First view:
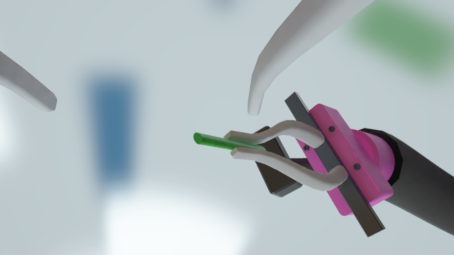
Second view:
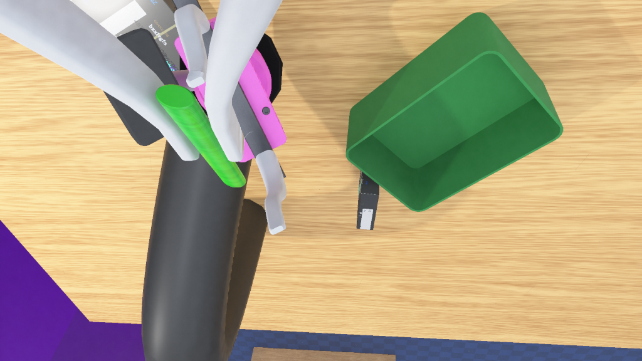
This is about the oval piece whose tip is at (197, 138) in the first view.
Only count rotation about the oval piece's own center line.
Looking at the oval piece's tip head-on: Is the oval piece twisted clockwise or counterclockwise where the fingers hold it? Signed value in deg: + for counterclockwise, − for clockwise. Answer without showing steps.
16.8
